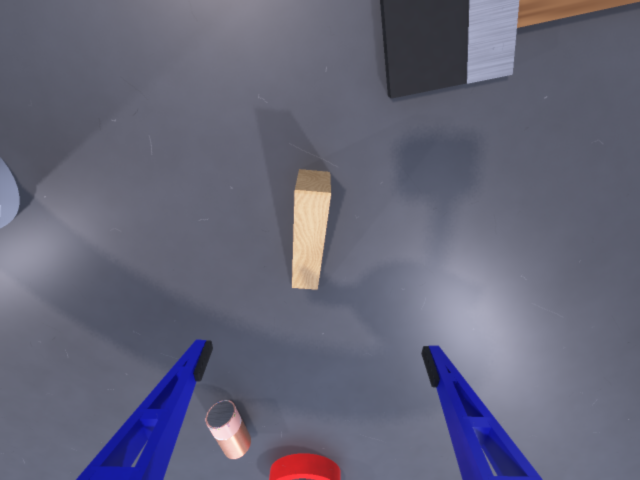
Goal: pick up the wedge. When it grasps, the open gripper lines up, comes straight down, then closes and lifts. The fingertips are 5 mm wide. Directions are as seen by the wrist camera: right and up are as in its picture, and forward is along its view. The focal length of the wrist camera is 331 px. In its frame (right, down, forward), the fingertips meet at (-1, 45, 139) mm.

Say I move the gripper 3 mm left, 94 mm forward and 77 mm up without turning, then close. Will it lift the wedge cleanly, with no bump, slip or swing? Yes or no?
Yes
